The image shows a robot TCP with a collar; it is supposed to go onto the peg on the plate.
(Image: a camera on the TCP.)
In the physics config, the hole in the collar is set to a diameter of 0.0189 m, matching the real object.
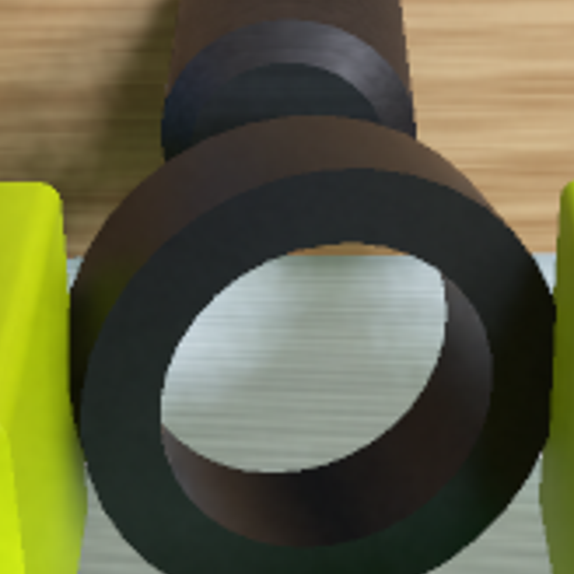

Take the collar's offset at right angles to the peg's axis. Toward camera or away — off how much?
5.8 mm away from the camera.
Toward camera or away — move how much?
5.8 mm toward the camera.
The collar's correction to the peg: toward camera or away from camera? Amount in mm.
Toward camera, 5.8 mm.
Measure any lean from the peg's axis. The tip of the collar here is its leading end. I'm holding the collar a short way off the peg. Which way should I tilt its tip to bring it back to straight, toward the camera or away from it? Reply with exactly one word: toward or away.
toward
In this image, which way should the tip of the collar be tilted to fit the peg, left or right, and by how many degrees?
Right, 14 degrees
